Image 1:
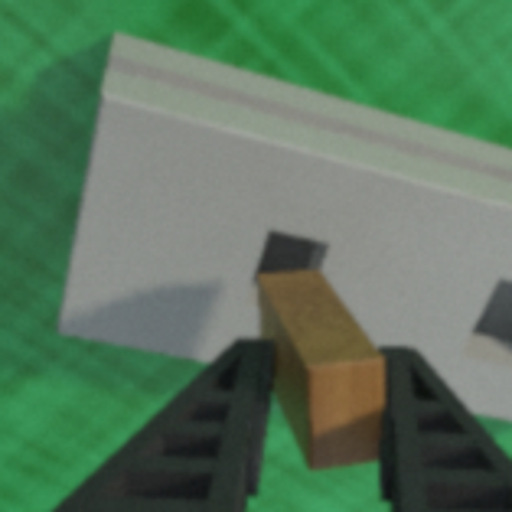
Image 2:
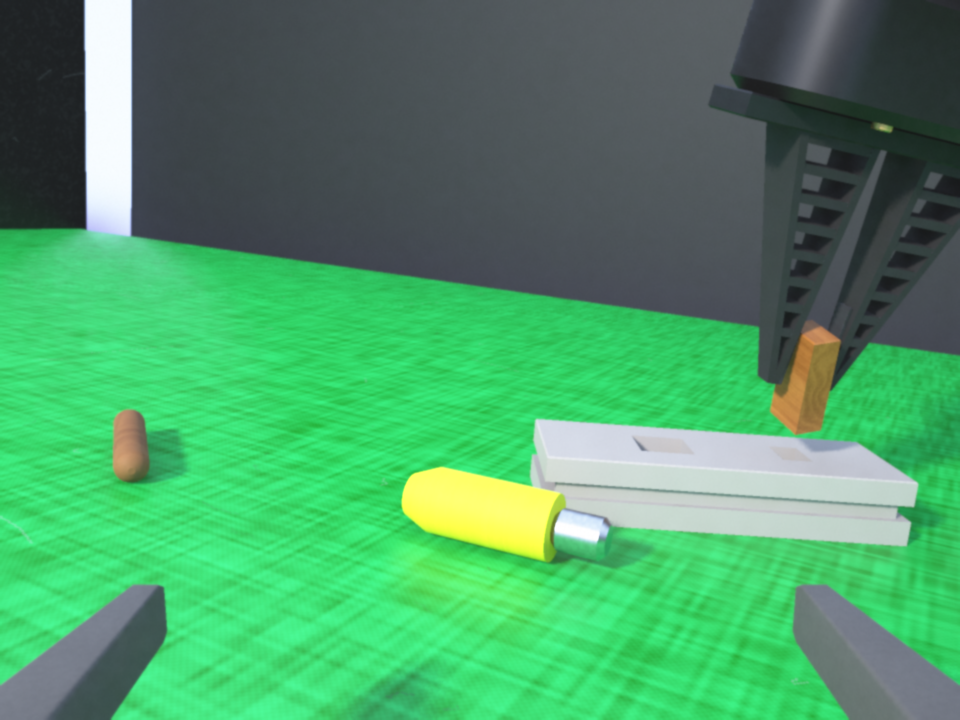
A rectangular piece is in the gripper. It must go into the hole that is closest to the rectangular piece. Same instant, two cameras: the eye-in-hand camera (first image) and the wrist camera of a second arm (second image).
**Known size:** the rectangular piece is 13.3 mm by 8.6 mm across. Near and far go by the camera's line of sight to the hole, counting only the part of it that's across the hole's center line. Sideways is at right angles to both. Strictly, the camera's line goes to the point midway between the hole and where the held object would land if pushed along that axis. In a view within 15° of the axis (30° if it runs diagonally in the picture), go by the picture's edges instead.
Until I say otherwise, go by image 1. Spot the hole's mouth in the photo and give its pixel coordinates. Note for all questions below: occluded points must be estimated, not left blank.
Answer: (286,274)

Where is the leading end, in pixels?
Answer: (289,316)

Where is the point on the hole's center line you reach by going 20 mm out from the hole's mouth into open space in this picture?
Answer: (292,363)

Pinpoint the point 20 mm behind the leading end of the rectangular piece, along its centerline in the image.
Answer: (323,377)

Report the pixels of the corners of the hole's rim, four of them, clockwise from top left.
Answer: (269,229), (330,243), (302,316), (244,304)

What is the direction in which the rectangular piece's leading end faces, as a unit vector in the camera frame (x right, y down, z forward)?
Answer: [-0.31, -0.42, 0.85]

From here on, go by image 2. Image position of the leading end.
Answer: (794,421)

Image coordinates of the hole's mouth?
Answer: (789,453)

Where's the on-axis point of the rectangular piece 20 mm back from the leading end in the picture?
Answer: (806,364)

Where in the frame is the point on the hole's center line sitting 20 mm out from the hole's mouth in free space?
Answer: (799,389)

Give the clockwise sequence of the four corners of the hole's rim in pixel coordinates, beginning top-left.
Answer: (767,446), (795,448), (813,461), (783,459)

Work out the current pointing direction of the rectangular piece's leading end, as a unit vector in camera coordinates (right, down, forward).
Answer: [0.00, 0.87, 0.49]

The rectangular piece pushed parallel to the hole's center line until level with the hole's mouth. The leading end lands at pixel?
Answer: (789,453)

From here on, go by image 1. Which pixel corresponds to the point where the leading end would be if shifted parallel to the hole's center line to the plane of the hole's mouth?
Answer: (286,274)

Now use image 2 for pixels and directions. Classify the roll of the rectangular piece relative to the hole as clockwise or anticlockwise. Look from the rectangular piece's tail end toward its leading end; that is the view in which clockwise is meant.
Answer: anticlockwise

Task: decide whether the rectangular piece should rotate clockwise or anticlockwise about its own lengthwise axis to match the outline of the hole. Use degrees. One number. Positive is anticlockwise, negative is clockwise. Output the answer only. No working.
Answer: -16

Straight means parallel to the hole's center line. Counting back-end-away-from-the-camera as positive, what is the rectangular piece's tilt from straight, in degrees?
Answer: -18 degrees

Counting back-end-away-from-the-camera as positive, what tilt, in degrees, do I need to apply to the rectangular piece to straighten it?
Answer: 18 degrees
